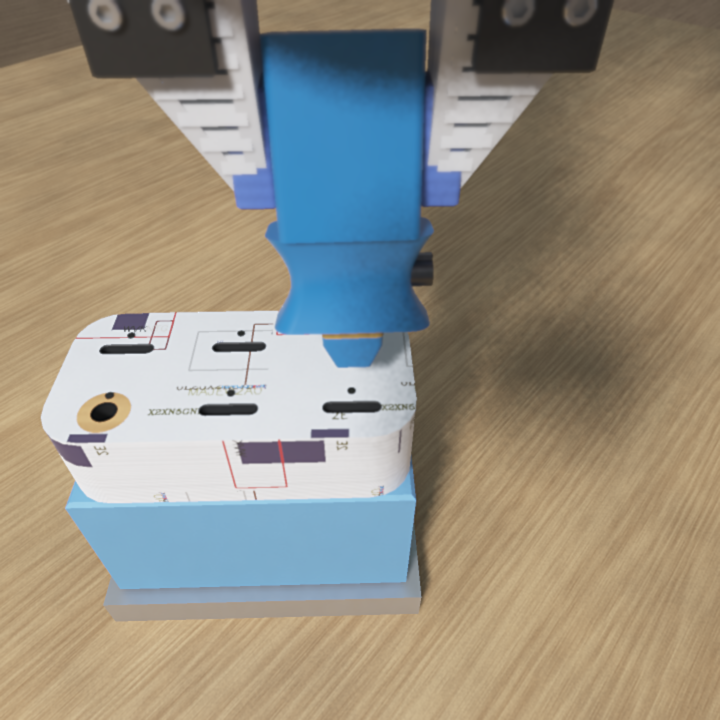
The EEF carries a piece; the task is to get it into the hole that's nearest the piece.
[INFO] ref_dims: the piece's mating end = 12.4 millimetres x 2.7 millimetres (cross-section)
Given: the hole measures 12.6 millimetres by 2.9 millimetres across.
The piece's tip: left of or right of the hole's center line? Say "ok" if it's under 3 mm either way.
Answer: ok
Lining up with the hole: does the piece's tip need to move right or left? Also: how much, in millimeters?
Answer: Left, 0.5 mm
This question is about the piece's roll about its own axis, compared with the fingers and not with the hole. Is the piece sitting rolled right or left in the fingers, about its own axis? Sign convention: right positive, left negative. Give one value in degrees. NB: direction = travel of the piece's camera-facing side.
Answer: 0
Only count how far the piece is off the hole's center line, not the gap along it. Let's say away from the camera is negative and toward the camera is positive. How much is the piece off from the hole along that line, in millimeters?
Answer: -1.7 mm
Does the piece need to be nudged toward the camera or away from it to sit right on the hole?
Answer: Toward it
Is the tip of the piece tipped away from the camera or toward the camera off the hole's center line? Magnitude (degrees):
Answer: Toward, 15°
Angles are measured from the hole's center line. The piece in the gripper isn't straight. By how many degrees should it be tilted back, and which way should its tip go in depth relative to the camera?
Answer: 15°, tip away from the camera
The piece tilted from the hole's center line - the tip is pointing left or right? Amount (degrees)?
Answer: Right, 1°
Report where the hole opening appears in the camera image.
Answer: (351, 406)
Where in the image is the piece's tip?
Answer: (353, 365)
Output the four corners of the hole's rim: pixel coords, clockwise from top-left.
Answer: (323, 402), (379, 401), (380, 411), (323, 412)
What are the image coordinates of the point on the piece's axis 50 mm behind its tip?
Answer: (345, 106)
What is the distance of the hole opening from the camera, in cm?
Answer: 13.0 cm
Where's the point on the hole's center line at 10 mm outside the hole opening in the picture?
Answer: (351, 375)
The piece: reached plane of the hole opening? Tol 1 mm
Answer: No
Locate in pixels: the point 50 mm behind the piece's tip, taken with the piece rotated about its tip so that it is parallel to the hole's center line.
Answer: (350, 131)
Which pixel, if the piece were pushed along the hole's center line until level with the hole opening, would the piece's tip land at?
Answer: (354, 401)
